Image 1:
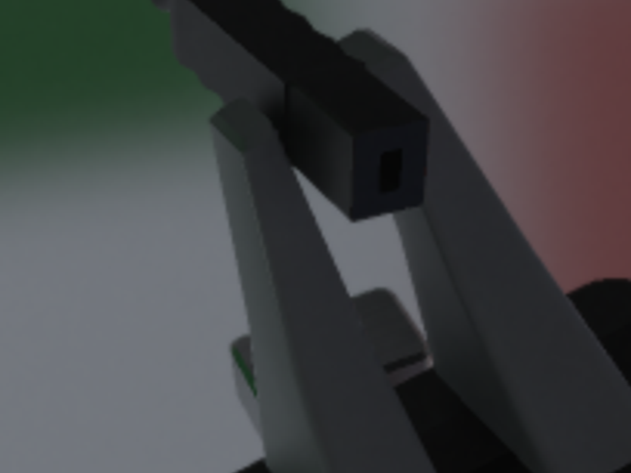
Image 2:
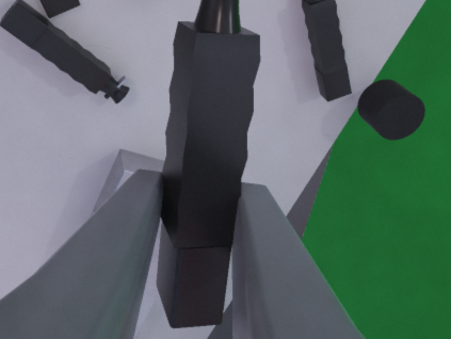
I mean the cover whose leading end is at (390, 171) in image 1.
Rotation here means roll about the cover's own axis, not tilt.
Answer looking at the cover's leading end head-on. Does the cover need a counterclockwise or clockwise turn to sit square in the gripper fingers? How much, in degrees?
20° counterclockwise
